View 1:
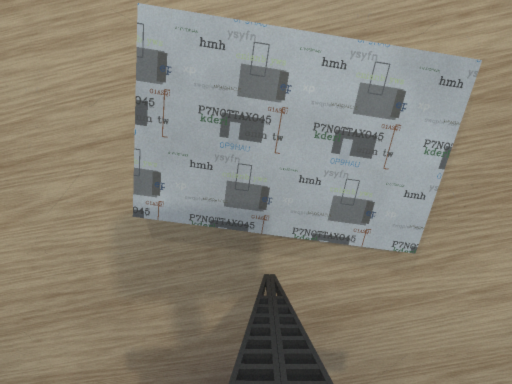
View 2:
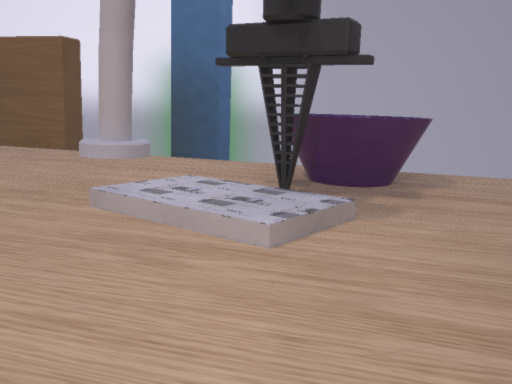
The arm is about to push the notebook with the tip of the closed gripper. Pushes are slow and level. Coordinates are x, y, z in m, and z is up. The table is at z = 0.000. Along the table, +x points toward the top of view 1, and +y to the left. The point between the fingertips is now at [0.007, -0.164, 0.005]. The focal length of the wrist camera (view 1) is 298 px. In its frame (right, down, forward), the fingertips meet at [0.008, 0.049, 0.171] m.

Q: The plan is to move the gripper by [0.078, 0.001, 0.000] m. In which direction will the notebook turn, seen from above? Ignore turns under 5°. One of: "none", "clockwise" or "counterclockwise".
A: clockwise

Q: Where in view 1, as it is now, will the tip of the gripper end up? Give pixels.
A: [269, 141]

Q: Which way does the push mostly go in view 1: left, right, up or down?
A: up
